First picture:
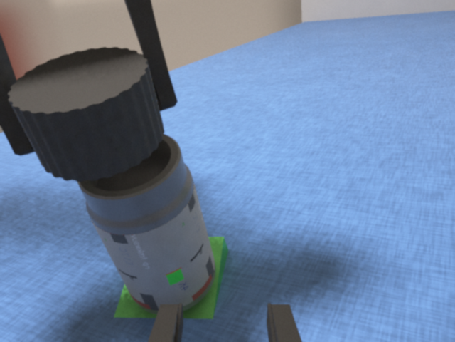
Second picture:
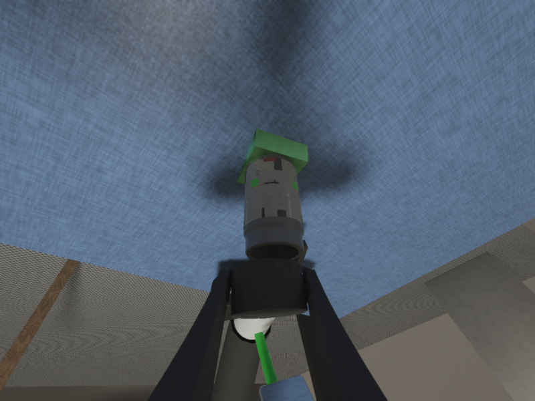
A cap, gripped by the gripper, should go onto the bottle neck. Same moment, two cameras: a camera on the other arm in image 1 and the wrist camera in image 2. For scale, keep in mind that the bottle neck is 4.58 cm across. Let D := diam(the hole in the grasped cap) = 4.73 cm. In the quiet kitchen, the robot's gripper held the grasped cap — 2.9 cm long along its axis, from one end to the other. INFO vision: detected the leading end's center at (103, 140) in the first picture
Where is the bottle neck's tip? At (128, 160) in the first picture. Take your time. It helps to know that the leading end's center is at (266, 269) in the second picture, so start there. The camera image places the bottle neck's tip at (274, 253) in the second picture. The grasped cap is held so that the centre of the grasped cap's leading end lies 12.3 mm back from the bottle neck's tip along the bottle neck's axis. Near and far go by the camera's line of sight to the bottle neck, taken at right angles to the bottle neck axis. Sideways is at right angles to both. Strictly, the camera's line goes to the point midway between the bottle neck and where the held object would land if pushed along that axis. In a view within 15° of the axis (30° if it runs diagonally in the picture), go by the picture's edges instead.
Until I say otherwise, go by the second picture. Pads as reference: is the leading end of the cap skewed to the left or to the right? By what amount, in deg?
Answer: 3.8° left
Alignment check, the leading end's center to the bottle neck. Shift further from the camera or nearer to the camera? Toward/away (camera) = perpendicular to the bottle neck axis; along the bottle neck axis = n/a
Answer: Further
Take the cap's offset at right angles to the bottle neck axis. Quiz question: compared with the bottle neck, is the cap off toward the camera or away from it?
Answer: Toward it
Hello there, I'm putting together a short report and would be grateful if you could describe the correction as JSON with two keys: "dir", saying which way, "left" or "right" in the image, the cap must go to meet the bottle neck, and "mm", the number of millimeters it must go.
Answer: {"dir": "right", "mm": 6.7}
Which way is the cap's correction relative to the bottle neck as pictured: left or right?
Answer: Right
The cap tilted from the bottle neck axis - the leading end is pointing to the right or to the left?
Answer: Left
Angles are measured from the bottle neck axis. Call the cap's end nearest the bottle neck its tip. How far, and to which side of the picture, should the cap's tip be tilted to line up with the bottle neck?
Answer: 2.0° to the right
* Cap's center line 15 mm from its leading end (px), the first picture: (91, 109)
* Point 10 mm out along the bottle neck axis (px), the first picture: (121, 142)
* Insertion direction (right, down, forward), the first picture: [0.15, 0.75, 0.64]
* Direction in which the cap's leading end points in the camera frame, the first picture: [0.11, 0.77, 0.63]
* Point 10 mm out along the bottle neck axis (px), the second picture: (275, 266)
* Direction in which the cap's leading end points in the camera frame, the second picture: [-0.07, -0.83, 0.56]
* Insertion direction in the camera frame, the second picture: [-0.03, -0.83, 0.55]
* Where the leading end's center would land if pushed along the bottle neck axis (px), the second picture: (266, 253)
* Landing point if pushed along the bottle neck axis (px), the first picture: (112, 163)
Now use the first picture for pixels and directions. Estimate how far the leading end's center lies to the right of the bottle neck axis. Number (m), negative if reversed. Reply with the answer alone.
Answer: -0.0065
